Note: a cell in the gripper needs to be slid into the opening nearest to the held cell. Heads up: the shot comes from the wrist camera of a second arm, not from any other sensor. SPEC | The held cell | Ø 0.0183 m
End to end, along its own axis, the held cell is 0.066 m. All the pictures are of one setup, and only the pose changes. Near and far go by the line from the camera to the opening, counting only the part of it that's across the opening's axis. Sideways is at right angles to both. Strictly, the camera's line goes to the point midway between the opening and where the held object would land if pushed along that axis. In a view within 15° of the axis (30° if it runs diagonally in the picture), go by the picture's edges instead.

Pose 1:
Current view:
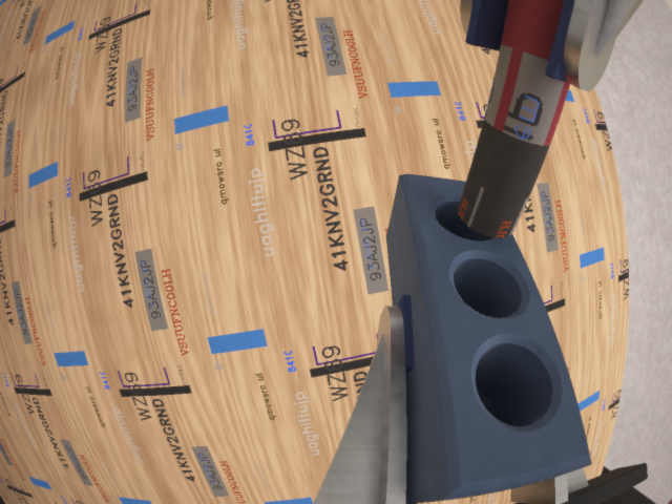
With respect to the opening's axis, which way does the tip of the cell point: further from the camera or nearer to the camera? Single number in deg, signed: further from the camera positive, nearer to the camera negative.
0

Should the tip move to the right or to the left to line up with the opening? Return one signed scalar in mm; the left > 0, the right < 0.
5.9

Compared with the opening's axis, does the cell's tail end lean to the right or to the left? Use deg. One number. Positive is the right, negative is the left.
-1

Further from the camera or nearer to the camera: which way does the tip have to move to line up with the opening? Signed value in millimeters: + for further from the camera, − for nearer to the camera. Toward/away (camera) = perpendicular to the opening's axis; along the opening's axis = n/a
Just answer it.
0.7
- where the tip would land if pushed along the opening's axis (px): [483, 225]

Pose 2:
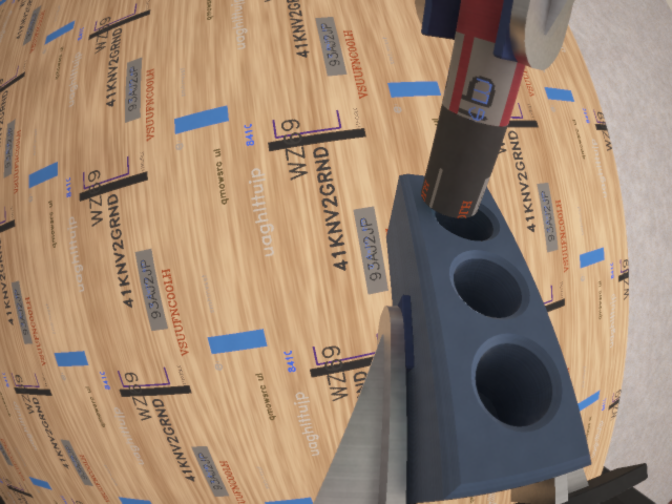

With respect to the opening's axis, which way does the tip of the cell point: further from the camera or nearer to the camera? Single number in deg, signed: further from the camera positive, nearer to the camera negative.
0

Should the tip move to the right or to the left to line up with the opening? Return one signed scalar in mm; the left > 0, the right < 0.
-6.5

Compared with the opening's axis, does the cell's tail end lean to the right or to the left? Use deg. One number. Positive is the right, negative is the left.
0

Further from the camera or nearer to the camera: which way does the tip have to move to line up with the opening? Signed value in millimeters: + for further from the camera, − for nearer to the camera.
-1.2
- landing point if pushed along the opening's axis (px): [447, 206]
